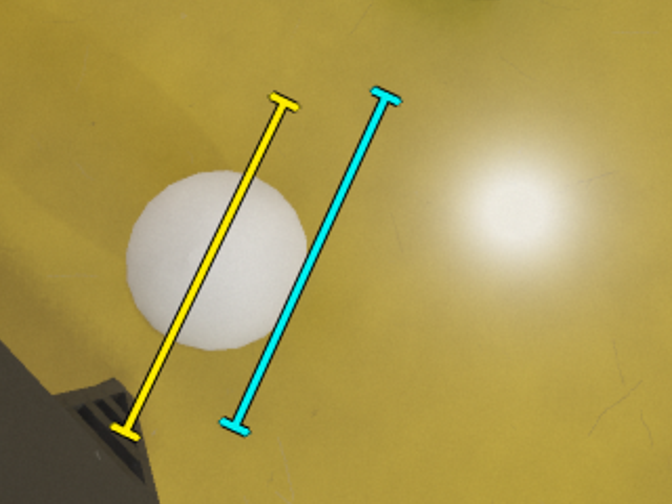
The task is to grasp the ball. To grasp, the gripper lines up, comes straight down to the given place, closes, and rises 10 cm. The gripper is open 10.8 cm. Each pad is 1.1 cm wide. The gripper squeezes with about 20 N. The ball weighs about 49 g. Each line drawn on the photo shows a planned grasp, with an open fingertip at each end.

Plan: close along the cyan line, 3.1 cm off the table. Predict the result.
A finger catches its edge, and pushes it aside.
